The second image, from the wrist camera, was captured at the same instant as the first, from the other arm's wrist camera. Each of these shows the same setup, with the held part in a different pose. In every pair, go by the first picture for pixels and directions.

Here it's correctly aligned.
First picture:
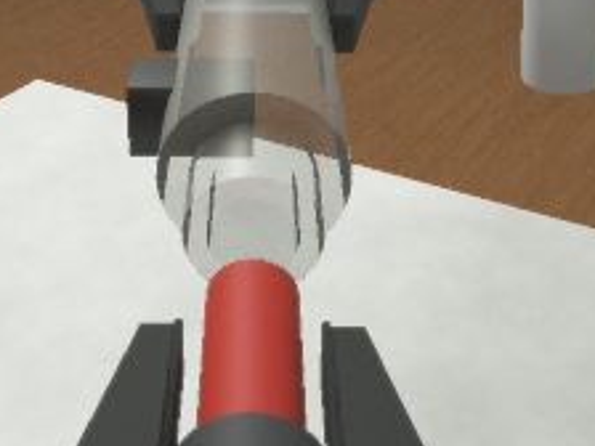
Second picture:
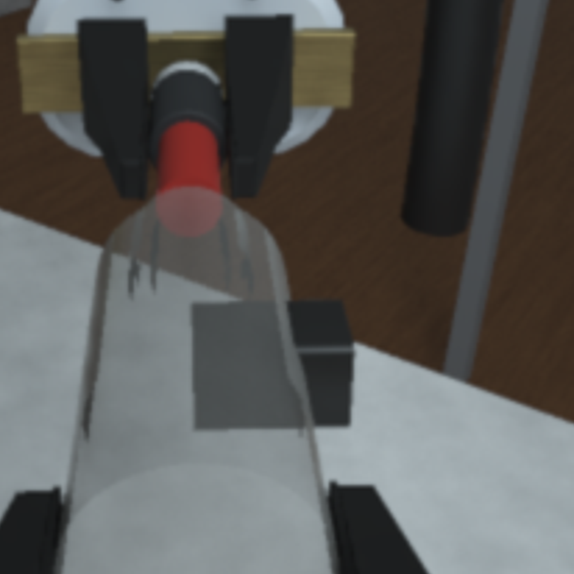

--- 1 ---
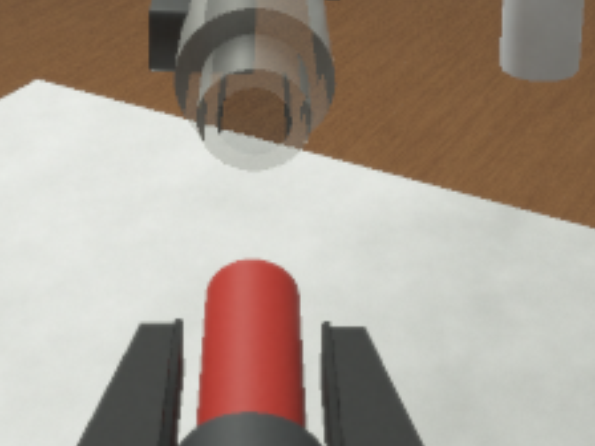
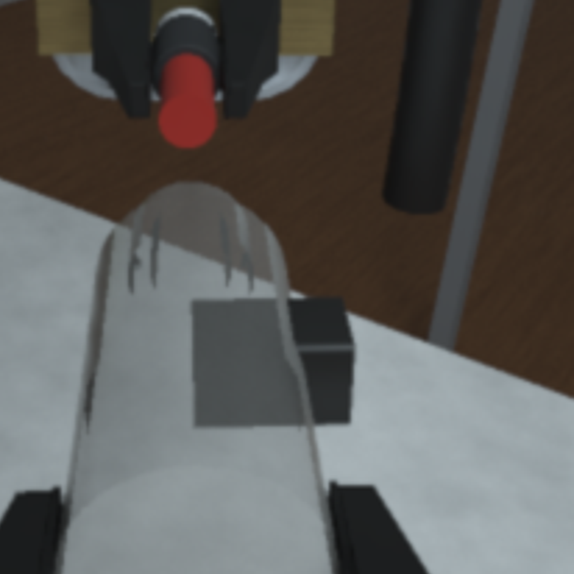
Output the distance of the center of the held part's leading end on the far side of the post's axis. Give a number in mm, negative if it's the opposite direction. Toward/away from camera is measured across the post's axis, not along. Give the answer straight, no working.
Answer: 1.9
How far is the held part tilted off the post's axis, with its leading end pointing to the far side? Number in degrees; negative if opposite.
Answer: -1
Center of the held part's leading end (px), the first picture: (254, 121)
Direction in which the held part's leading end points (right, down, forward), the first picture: [-0.03, 0.41, -0.91]

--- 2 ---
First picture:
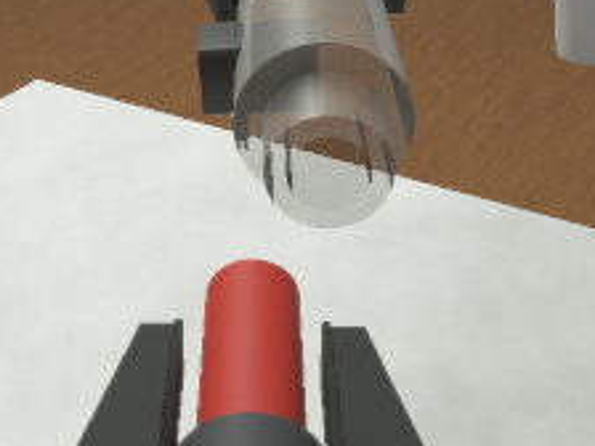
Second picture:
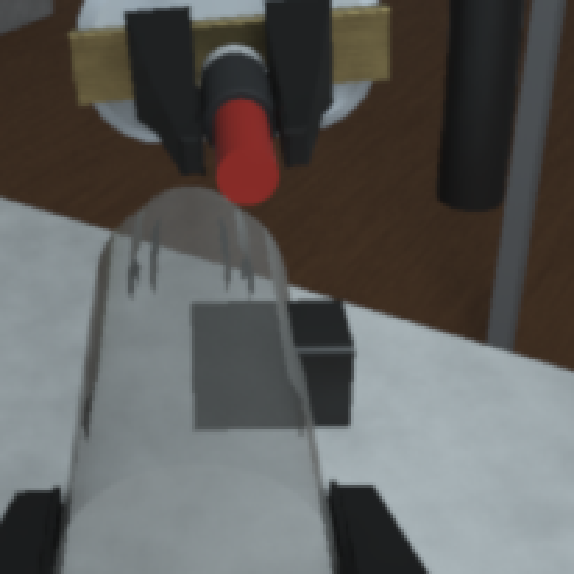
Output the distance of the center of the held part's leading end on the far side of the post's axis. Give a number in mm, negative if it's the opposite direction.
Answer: -0.7
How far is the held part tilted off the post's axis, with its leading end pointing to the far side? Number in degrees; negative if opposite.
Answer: 0
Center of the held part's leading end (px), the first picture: (329, 174)
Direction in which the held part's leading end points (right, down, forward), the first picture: [-0.03, 0.42, -0.91]

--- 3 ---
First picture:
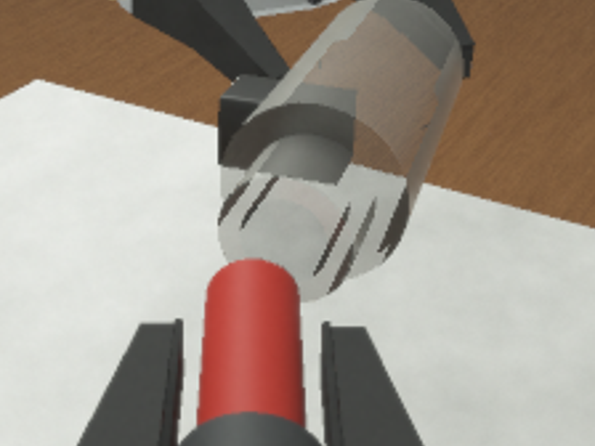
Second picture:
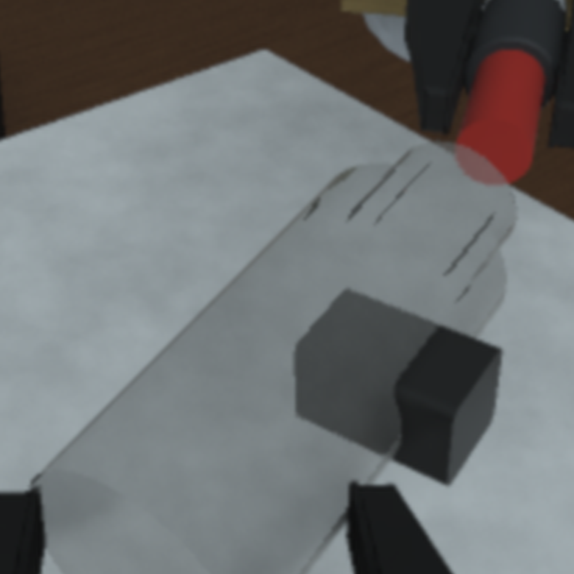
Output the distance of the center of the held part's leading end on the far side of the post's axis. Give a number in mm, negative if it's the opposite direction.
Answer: 1.2
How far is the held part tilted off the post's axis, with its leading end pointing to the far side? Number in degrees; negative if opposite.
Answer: -7
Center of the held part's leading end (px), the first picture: (283, 241)
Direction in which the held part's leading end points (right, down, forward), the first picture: [-0.33, 0.30, -0.89]

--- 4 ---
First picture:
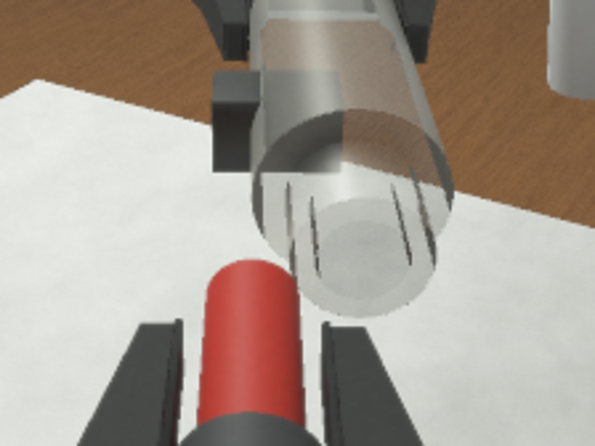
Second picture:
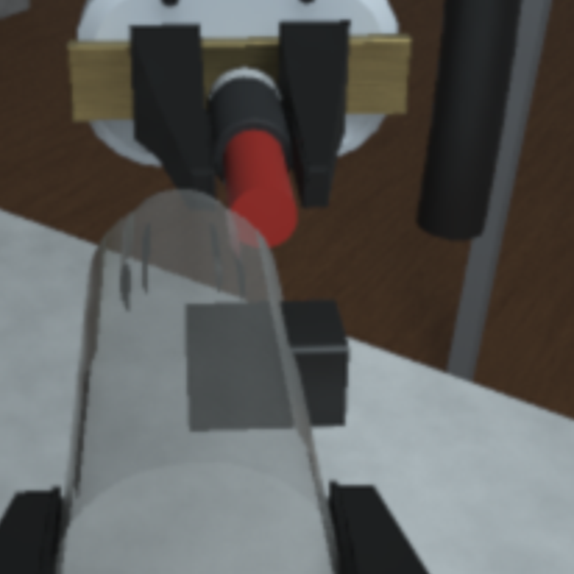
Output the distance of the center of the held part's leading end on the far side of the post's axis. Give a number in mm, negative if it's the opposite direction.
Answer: 1.6
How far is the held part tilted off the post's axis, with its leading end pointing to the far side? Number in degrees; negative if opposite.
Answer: 0
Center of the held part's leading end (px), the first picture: (363, 260)
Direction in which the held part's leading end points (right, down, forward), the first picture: [-0.01, 0.43, -0.90]

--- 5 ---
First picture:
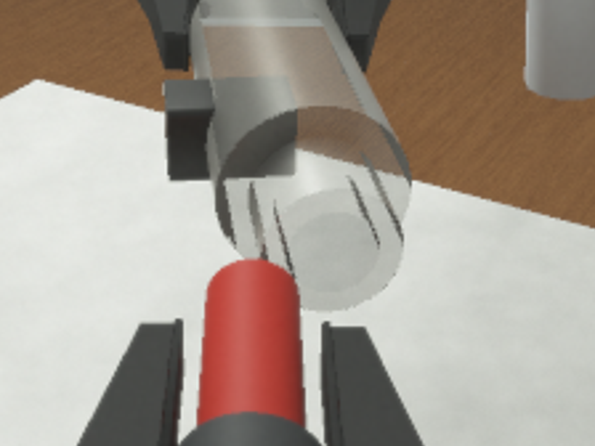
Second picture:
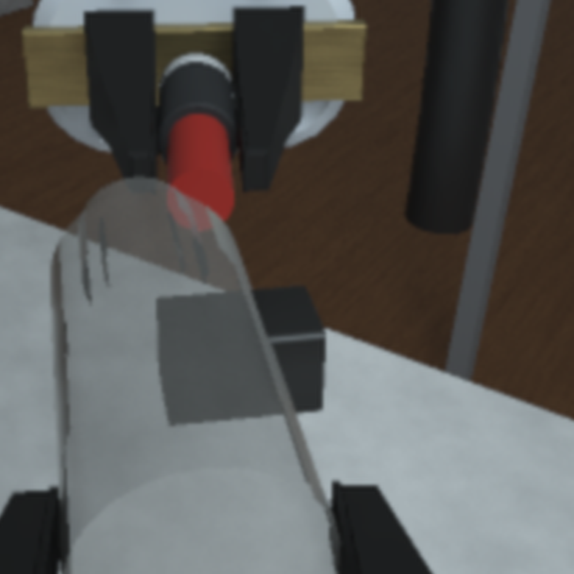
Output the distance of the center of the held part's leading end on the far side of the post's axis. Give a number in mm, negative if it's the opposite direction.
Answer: 1.2
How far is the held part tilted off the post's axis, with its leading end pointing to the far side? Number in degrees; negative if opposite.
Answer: -1
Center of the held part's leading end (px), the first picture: (333, 253)
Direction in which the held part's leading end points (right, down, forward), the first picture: [0.09, 0.39, -0.92]
